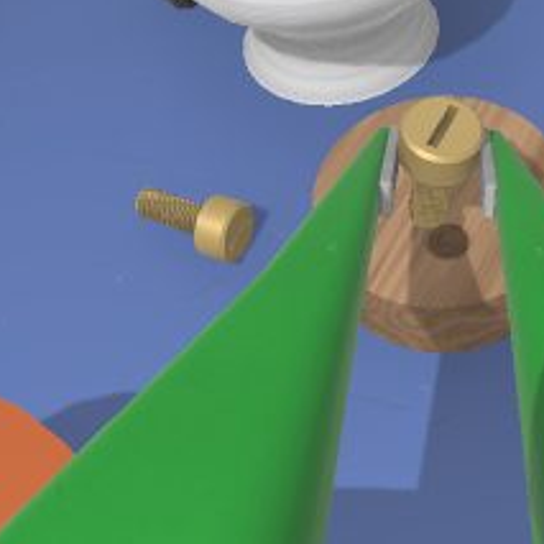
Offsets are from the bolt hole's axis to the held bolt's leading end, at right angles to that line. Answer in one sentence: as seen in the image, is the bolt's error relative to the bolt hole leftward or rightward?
Its error is leftward.

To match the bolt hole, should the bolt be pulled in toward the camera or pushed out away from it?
Pulled in

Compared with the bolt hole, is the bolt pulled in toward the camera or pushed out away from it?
Pushed out

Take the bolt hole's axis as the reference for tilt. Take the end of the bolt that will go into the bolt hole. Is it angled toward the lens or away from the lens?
Away from the lens

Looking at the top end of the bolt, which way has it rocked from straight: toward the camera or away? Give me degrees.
Toward the camera, 2.1°

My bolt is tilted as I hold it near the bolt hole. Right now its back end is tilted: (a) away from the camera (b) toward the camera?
b

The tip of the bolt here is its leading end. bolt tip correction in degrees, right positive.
9.2

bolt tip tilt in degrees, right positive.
-9.2
